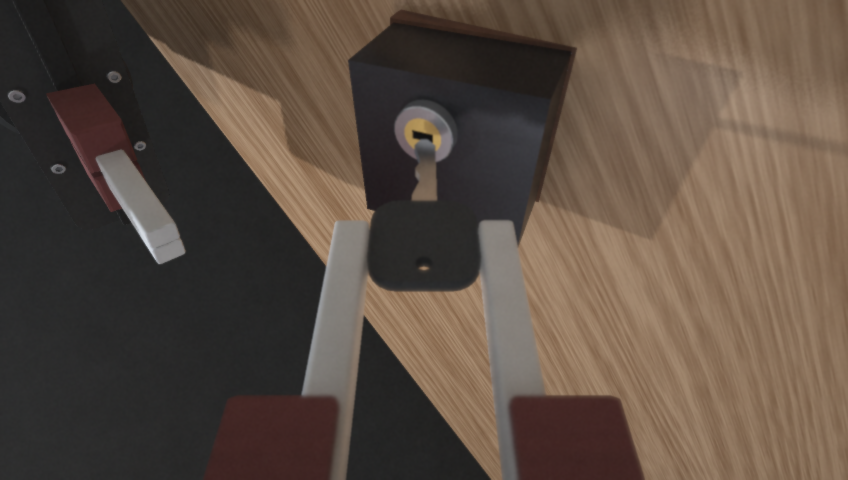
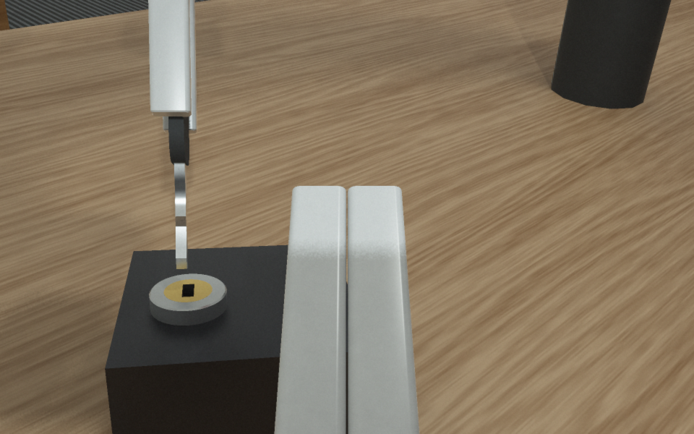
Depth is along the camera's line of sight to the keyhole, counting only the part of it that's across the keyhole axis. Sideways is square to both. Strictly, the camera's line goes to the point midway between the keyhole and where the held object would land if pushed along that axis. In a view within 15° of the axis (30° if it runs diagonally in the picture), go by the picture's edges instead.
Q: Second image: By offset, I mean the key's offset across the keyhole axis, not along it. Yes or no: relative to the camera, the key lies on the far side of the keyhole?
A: Yes

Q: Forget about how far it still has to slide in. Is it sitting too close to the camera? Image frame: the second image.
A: No

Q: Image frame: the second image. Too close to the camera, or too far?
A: Too far.

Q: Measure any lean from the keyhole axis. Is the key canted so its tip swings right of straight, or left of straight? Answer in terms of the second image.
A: Left

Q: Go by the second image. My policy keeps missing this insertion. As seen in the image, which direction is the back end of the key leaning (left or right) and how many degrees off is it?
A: Right, 2 degrees

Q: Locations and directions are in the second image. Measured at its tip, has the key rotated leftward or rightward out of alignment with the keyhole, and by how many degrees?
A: Leftward, 2°

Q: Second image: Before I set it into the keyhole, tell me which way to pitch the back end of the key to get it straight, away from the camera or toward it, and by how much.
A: Toward the camera by 23°

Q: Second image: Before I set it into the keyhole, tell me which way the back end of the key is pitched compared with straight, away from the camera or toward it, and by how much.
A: Away from the camera by 23°

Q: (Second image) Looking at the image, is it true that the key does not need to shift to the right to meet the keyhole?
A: No

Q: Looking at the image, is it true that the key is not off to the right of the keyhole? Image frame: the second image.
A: Yes

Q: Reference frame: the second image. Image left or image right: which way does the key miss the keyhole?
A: Image left
